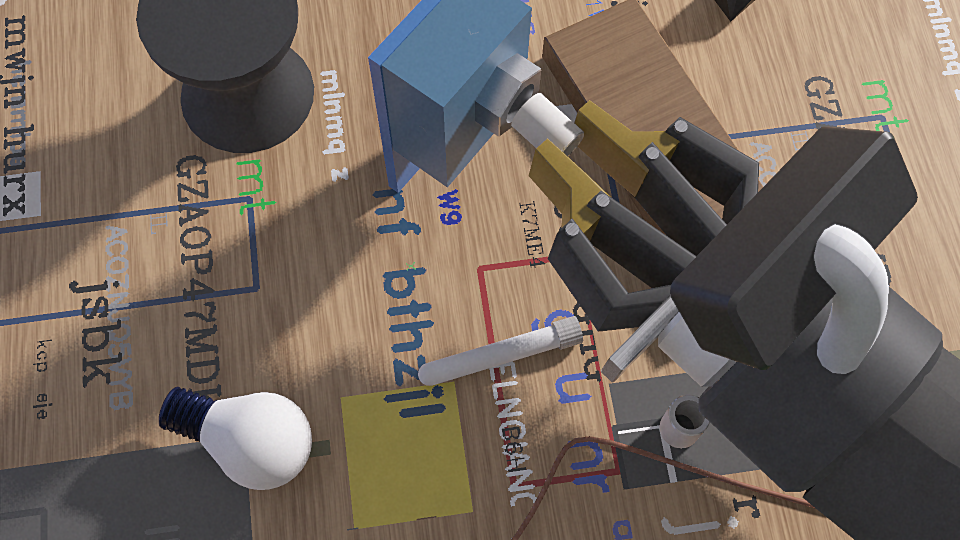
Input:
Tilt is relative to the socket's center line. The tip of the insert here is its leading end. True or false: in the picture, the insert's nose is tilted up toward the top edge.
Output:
True
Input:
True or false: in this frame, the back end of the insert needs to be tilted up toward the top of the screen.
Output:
True
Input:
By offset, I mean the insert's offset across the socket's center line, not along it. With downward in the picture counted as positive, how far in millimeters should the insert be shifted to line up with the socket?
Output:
-0.7 mm
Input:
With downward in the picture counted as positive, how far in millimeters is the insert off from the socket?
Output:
+0.7 mm
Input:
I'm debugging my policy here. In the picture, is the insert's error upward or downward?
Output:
Downward
